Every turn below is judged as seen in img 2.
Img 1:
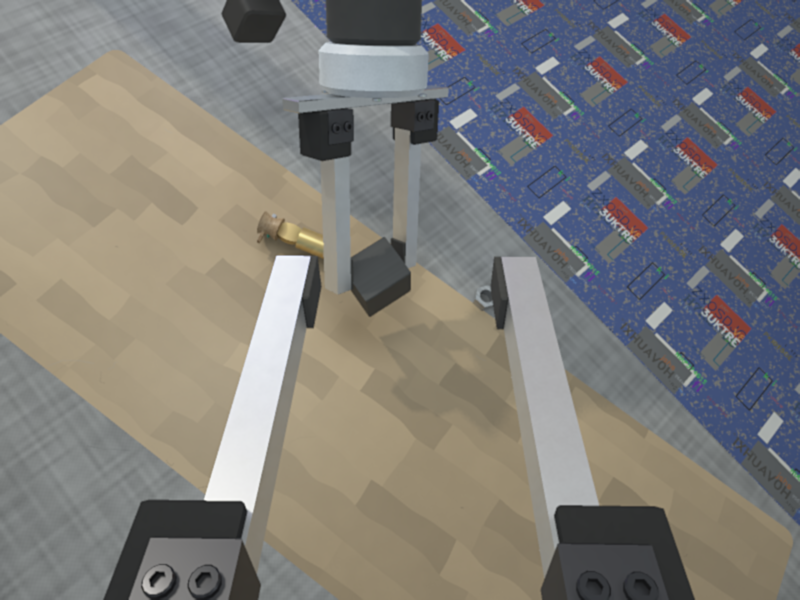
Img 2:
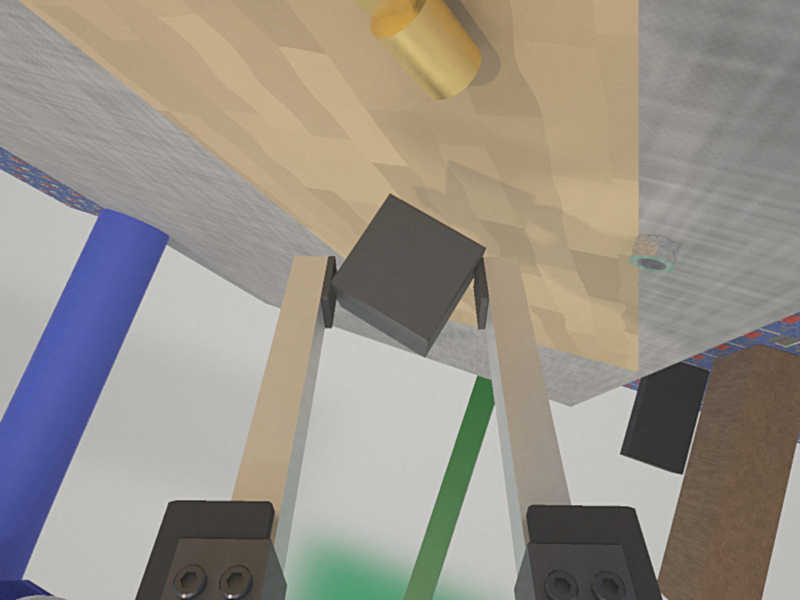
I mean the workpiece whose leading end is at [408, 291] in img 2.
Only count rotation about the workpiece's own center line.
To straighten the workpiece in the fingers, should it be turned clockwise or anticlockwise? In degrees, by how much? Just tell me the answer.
31° anticlockwise

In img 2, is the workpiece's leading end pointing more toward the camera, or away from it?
away

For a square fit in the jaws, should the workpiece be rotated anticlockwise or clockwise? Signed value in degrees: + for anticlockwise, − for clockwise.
31
